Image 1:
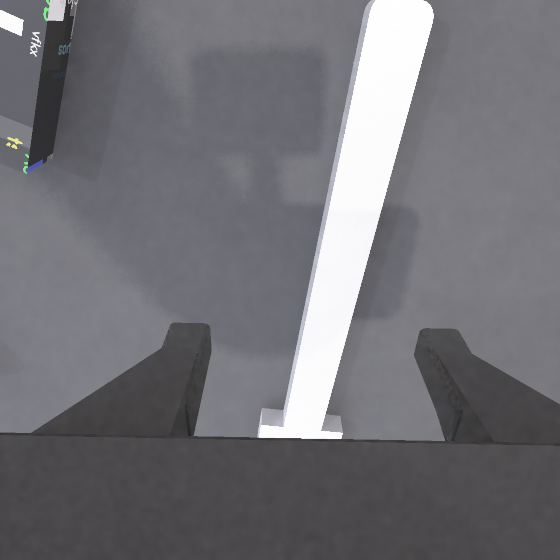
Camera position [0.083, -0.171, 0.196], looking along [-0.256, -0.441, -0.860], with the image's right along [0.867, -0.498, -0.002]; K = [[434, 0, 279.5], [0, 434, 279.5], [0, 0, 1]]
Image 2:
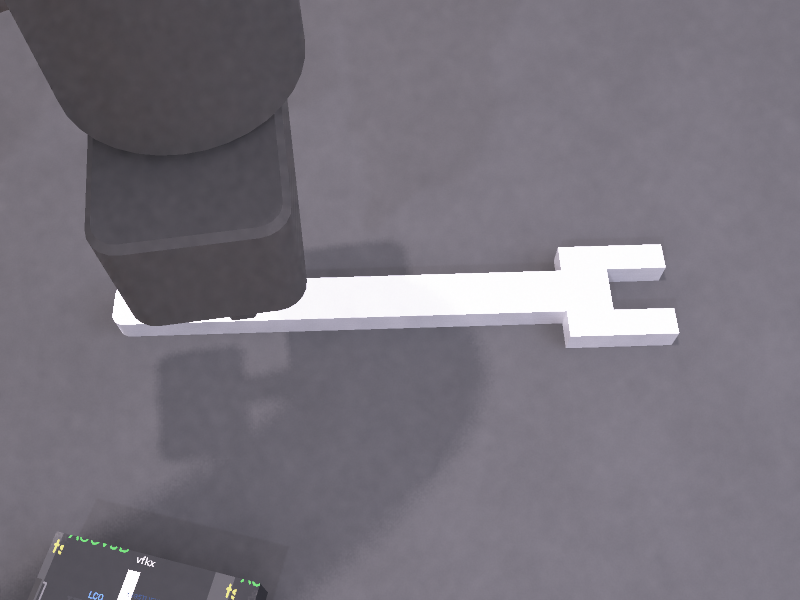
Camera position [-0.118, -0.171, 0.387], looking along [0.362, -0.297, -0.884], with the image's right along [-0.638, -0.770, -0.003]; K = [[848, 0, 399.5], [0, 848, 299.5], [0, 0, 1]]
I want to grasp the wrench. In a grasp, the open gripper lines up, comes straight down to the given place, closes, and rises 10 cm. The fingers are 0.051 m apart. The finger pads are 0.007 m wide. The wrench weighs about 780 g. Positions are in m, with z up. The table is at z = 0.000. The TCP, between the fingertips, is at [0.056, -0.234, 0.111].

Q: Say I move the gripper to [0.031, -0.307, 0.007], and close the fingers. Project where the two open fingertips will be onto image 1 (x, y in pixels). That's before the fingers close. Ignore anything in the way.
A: [276, 329] and [370, 331]

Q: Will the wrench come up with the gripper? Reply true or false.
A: true
